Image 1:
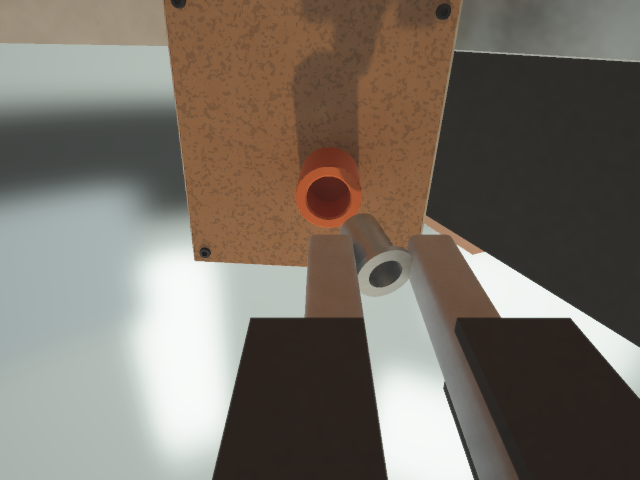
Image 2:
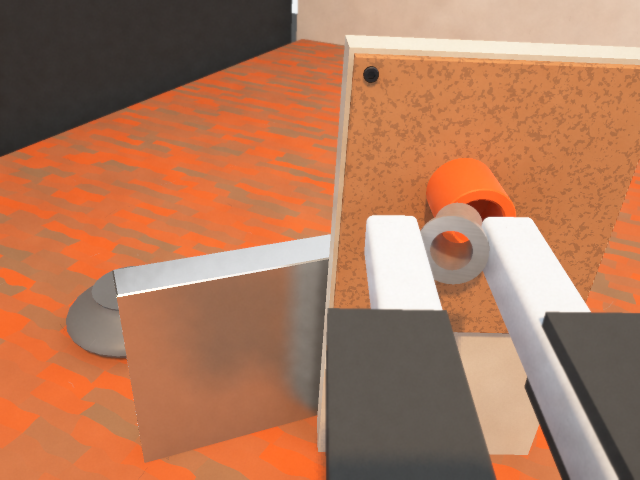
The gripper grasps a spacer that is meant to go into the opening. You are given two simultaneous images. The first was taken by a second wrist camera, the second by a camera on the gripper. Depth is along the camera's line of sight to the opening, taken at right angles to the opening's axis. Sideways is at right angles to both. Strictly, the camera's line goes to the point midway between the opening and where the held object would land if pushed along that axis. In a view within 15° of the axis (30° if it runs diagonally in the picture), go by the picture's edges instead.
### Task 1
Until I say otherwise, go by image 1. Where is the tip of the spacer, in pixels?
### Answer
(358, 230)
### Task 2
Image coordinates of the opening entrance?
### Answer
(328, 198)
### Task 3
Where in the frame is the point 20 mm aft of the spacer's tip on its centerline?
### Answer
(382, 268)
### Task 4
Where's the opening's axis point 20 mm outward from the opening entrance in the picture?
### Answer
(327, 221)
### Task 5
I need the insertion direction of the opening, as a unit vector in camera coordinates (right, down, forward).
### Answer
[0.04, -0.47, 0.88]
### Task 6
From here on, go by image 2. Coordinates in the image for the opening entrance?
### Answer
(478, 223)
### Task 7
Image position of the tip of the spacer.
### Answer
(458, 225)
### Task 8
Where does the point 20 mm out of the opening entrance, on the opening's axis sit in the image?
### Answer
(496, 257)
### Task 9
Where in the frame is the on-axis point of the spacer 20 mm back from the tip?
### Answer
(452, 247)
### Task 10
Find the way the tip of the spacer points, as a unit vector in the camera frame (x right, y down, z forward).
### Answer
[0.31, -0.32, 0.90]
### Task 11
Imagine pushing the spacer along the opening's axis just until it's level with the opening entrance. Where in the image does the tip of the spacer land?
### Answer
(448, 205)
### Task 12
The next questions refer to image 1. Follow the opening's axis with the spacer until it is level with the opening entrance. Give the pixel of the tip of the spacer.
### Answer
(356, 214)
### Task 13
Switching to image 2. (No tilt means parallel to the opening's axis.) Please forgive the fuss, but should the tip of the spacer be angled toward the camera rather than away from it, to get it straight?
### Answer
Yes
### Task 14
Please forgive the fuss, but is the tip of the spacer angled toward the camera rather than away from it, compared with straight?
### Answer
No
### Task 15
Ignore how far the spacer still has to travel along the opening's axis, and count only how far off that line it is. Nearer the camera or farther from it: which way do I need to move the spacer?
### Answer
Farther from it.
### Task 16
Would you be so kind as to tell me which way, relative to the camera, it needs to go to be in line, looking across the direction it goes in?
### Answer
Away from the camera
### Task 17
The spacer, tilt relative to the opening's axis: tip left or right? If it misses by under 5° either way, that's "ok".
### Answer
Right
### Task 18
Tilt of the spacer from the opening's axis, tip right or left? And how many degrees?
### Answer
Right, 10°
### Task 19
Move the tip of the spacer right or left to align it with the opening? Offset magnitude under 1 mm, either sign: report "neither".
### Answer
Right
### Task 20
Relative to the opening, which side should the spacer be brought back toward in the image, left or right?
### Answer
Right
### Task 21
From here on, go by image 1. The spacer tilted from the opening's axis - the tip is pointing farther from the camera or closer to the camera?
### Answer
Closer
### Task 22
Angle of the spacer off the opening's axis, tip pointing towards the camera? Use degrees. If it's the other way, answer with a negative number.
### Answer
13
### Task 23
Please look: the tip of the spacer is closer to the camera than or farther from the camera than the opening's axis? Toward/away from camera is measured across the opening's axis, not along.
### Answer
Farther
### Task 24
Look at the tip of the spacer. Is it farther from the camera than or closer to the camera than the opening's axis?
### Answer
Farther
